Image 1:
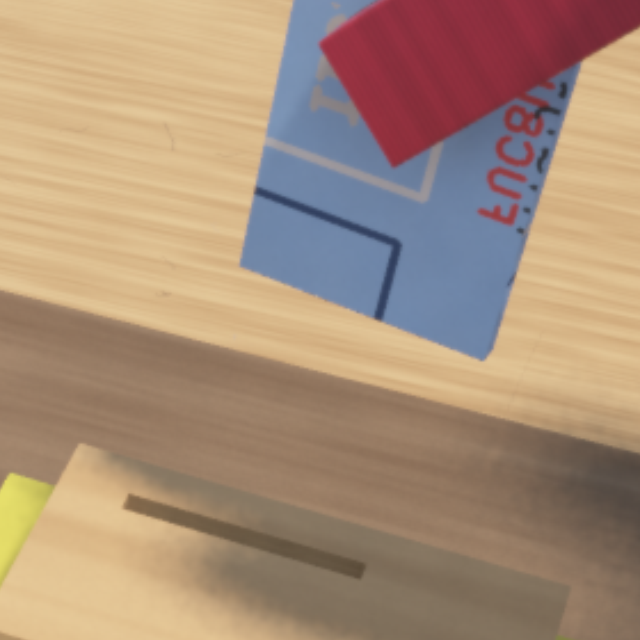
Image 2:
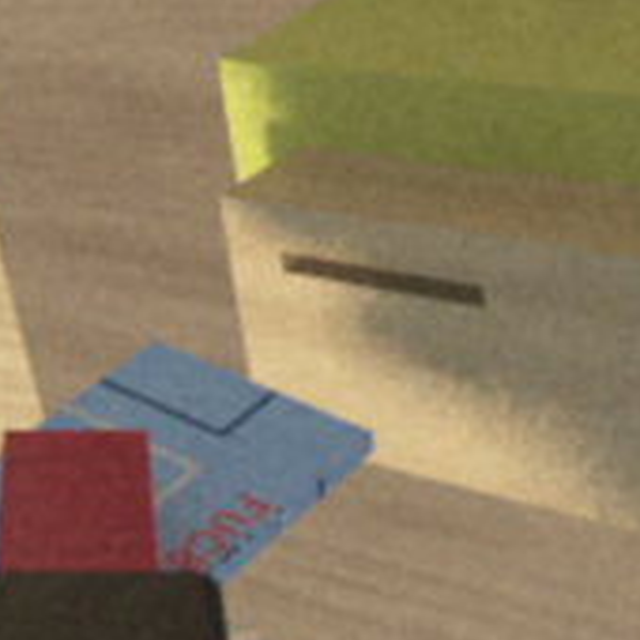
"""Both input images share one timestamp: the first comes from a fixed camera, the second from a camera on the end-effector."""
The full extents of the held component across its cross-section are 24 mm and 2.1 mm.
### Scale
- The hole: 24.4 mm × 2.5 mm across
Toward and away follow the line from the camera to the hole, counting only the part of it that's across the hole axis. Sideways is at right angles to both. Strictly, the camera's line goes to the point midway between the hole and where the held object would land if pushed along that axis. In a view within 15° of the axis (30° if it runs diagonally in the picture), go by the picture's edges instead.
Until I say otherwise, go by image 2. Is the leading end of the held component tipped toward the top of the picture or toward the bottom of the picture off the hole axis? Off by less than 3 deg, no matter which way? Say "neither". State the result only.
neither
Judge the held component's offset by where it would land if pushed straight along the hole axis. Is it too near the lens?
Yes
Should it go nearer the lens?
No
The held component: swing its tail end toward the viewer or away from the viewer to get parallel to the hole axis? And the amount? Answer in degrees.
0.0 deg
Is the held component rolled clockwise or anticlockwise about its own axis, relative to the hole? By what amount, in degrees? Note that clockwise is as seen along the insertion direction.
Clockwise, 10.3 deg
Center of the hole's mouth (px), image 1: (243, 535)
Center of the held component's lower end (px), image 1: (363, 309)
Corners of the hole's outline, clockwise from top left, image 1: (128, 493), (367, 563), (360, 579), (120, 508)
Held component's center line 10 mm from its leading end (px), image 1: (388, 212)
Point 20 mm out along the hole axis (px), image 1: (281, 370)
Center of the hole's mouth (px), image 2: (378, 278)
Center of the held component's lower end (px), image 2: (261, 392)
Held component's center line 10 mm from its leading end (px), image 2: (192, 447)
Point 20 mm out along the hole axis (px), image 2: (260, 370)
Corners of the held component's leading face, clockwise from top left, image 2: (156, 338), (376, 430), (375, 450), (157, 357)
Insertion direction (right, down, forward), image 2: [0.66, -0.48, 0.58]
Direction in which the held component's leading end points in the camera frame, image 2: [0.66, -0.48, 0.58]
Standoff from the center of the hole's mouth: 26.8 mm
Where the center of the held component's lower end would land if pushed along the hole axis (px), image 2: (423, 263)
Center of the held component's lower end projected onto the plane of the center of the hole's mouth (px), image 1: (305, 536)
